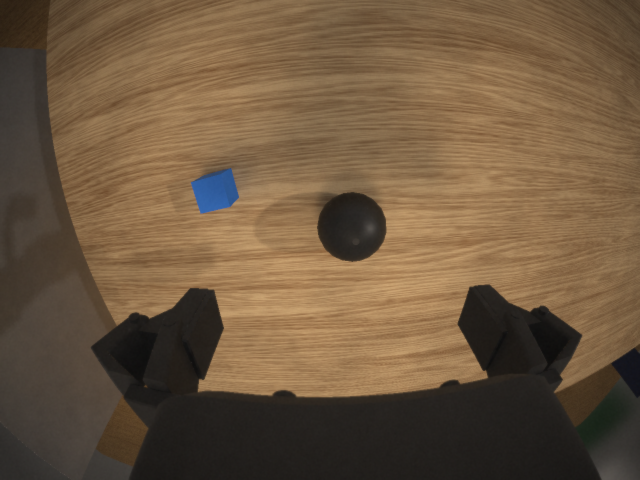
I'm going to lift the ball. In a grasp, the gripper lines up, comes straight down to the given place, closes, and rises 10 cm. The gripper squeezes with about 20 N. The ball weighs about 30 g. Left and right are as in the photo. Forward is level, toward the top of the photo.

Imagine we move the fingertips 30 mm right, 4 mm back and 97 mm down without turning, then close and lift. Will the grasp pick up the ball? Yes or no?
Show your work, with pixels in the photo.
Open fingertips: (305, 227) and (440, 228)
Their height above the table: 12 mm
Way in: clear.
The fingers overlap it by 34 mm from their tips.
Width at the pads: 45 mm
Once gripped, the pads press on it head-on.
Weight: about 30 g
Center of mass: (351, 227), 5 mm horizontally from the middle of where it's gripped
The pads can hold that.
Answer: Yes
